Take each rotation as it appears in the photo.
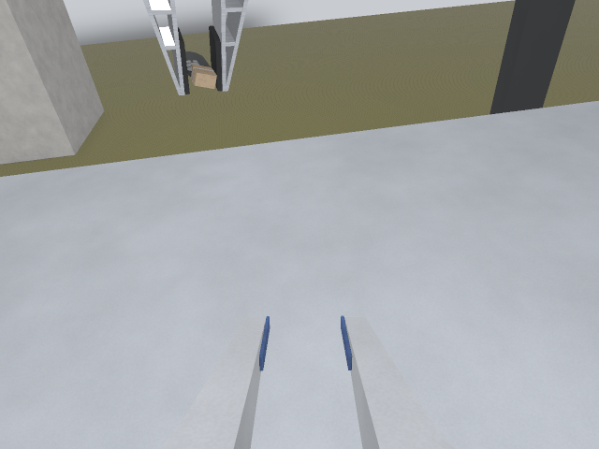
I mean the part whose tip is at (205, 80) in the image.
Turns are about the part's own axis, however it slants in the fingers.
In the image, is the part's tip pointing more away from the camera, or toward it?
Toward
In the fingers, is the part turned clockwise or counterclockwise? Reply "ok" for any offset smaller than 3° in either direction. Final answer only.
Clockwise
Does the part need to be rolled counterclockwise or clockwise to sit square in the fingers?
Counterclockwise
